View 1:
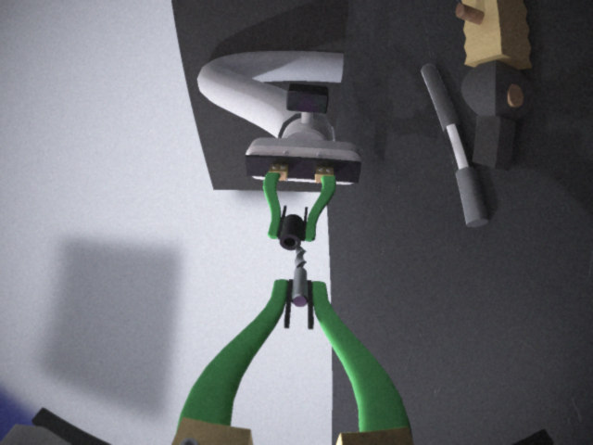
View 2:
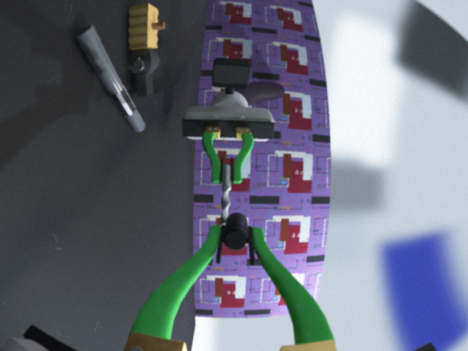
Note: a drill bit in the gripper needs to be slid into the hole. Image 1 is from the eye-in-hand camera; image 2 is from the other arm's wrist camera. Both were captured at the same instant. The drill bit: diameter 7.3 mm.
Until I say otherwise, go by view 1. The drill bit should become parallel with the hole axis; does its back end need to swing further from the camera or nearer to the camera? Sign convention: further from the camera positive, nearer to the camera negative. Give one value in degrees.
24.4

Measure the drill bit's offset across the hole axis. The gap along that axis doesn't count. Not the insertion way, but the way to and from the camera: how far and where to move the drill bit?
2 mm closer to the camera

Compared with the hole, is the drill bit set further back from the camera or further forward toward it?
Further back

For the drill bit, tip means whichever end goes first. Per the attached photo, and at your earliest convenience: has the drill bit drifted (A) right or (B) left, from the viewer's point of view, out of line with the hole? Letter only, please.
A

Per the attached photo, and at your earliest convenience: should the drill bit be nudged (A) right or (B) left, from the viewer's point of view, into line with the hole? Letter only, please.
B

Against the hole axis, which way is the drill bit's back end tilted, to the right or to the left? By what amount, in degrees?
1.0° right
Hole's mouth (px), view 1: (290, 242)
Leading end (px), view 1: (301, 249)
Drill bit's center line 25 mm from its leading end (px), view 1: (300, 263)
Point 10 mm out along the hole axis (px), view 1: (288, 253)
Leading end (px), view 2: (225, 224)
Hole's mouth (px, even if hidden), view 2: (236, 222)
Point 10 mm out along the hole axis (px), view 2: (236, 216)
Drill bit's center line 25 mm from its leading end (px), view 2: (225, 199)
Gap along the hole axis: 2 mm
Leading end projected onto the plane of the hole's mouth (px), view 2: (225, 226)
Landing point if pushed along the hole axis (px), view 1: (301, 246)

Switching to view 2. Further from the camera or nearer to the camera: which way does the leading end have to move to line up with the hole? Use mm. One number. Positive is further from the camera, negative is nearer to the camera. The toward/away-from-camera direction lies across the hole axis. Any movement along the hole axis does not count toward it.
-3

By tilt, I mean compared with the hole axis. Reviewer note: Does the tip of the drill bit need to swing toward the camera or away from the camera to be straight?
The tip needs to swing 24.1° toward the camera.
